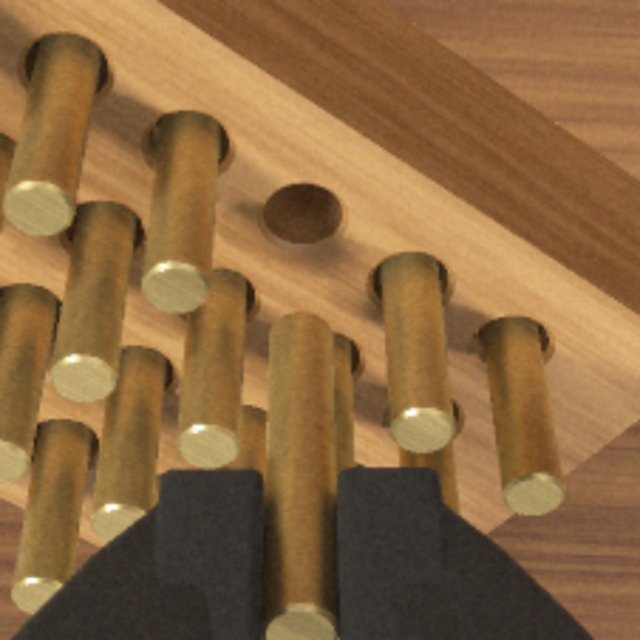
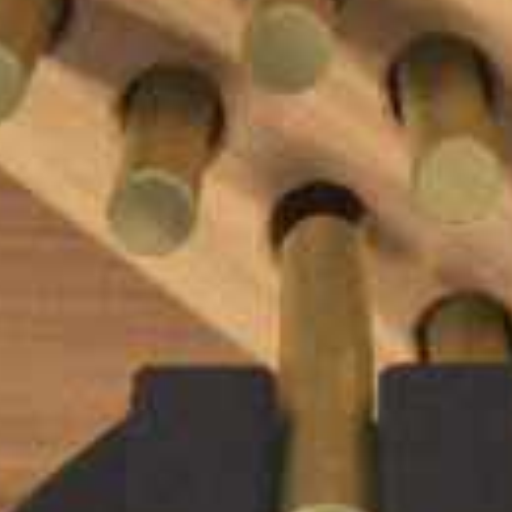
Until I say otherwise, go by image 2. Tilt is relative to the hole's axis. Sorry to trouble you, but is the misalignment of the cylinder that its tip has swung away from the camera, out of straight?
No
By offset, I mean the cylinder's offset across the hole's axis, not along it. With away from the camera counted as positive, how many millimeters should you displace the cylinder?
3.4 mm
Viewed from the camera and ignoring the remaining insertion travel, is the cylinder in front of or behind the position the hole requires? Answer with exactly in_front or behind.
in_front
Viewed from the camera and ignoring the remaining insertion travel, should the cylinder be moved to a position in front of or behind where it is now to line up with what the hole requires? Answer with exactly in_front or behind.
behind
